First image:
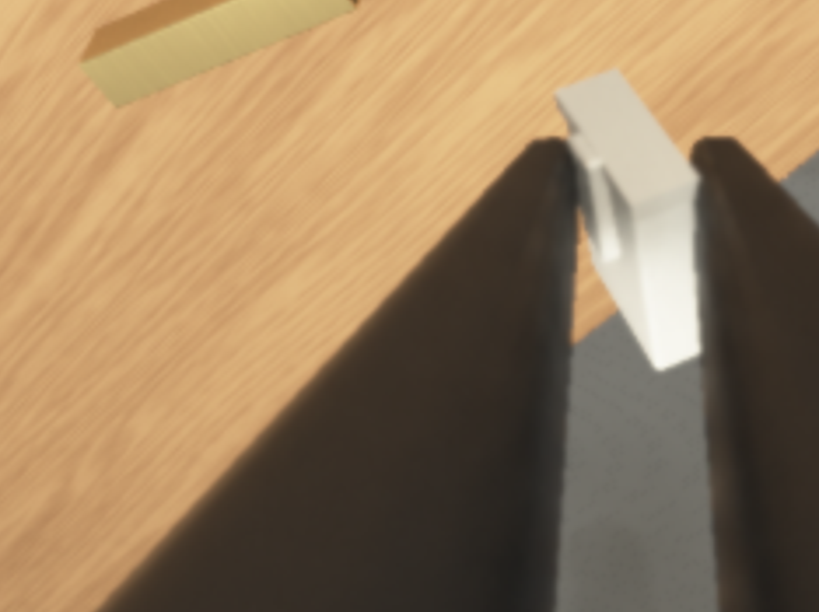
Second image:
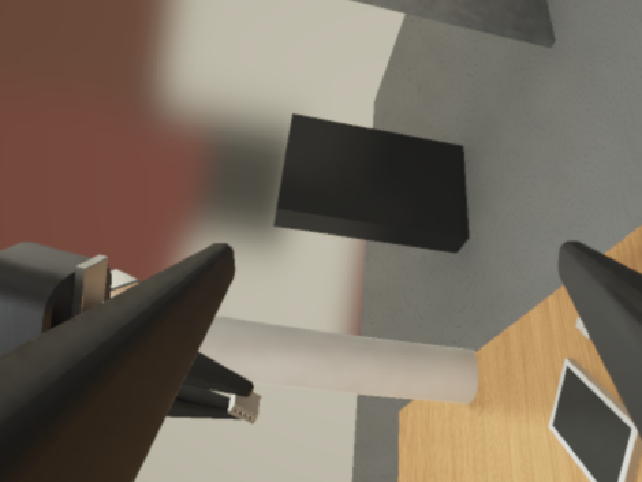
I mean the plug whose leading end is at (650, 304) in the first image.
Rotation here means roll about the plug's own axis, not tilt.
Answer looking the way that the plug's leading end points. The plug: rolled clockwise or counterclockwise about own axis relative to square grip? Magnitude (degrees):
24° counterclockwise
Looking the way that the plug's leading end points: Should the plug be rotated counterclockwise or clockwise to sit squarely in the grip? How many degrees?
24° clockwise
